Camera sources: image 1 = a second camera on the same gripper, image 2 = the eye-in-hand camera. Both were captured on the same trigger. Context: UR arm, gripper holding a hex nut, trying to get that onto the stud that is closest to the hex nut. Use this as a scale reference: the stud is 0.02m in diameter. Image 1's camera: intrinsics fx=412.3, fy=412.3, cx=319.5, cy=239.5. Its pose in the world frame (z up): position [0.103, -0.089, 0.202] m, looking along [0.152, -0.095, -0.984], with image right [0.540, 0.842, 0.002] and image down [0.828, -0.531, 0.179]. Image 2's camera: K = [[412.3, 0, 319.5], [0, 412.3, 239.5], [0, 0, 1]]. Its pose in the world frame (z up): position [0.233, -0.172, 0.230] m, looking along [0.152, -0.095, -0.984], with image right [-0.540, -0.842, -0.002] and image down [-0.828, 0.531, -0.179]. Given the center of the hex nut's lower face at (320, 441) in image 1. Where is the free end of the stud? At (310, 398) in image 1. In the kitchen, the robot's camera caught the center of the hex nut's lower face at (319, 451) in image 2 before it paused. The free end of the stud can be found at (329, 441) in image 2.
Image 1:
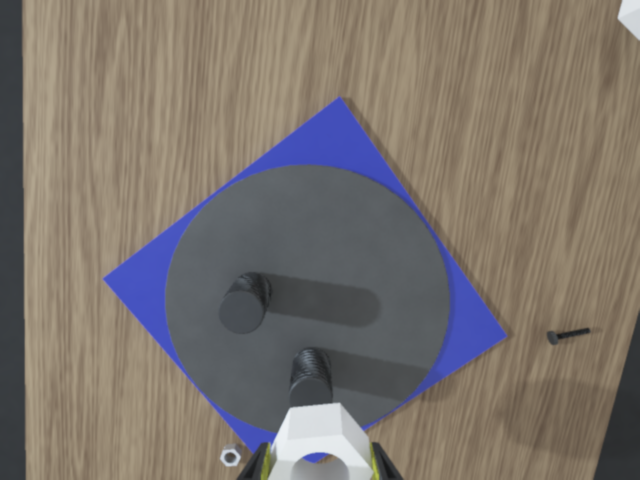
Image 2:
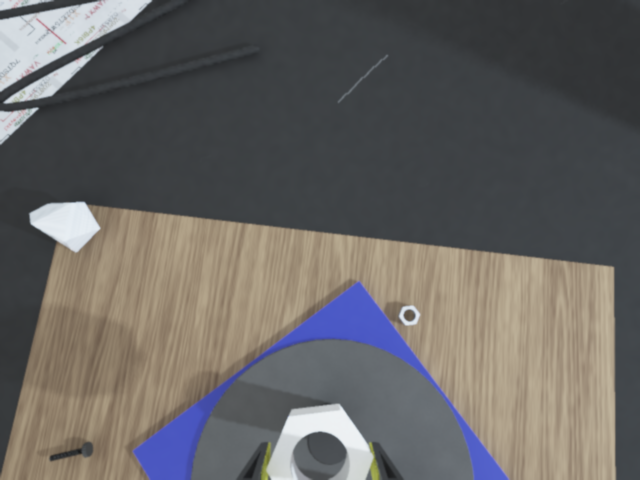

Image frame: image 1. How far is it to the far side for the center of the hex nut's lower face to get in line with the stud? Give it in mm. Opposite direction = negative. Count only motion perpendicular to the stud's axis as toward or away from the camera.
-3.3
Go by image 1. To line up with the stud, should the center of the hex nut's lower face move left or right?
Left
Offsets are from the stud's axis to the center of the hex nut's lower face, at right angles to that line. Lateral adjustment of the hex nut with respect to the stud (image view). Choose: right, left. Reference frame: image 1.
Left
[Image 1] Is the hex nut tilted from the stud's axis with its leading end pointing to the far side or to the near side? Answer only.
Near side
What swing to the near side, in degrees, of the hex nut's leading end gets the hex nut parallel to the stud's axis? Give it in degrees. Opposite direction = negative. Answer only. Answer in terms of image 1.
-4
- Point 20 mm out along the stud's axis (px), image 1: (309, 427)
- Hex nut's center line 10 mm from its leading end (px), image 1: (320, 461)
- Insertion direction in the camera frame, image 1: [0.00, -0.18, 0.98]
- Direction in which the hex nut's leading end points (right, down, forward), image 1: [0.00, -0.25, 0.97]
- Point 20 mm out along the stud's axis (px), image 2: (330, 457)
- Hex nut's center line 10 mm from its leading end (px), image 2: (319, 458)
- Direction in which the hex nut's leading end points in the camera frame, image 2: [0.00, 0.25, 0.97]
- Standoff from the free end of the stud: 23.9 mm
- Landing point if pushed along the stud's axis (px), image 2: (320, 433)
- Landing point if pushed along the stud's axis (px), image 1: (319, 405)
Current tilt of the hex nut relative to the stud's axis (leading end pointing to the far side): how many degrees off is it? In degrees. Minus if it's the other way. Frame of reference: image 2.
4
